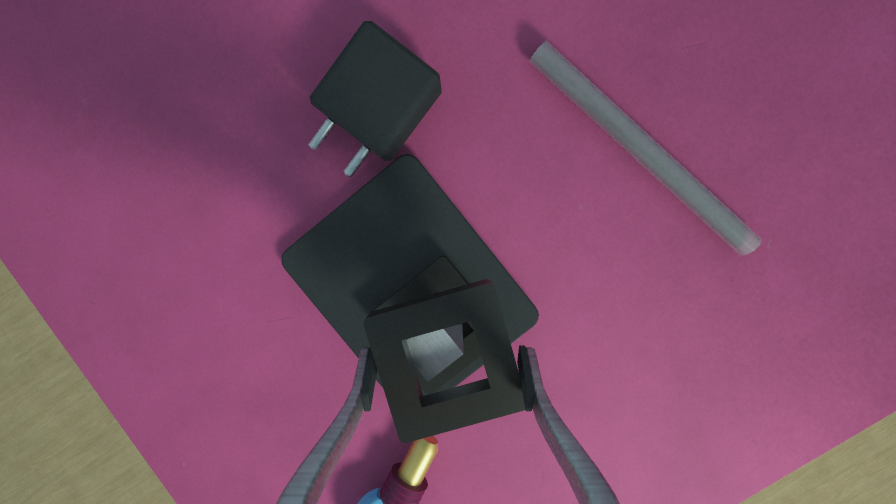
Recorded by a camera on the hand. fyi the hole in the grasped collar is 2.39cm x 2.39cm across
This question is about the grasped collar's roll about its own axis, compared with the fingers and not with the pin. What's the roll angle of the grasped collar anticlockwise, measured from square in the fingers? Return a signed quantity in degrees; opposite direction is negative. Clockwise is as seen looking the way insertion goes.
+16
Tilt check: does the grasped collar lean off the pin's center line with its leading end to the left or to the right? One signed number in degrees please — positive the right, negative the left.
-1
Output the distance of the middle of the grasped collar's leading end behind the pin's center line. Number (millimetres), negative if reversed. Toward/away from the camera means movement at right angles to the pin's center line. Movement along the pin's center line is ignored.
+0.2
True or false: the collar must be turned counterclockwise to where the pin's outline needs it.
True
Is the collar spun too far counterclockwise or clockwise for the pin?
Clockwise
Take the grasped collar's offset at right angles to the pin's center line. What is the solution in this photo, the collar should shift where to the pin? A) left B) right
A
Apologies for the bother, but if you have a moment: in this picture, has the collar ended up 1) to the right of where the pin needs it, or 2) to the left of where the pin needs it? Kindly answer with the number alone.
1
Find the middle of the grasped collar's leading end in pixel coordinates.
(446, 355)
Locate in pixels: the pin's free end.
(431, 350)
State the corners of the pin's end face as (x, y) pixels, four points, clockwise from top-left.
(398, 346), (434, 318), (463, 353), (427, 381)
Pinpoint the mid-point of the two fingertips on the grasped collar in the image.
(447, 353)
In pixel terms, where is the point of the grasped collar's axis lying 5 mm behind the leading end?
(446, 360)
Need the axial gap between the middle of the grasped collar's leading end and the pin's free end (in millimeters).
3.0
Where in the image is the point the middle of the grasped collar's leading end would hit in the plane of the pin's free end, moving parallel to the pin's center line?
(446, 352)
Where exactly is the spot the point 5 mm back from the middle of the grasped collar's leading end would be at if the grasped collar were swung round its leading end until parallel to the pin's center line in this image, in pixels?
(446, 359)
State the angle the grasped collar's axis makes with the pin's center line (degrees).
2
